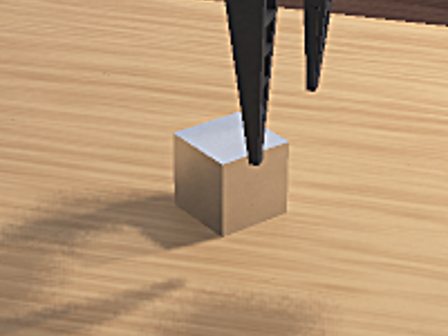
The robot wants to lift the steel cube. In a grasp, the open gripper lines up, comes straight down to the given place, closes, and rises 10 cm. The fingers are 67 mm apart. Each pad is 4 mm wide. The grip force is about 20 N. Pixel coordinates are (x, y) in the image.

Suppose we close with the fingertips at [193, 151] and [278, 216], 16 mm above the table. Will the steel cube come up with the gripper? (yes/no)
yes
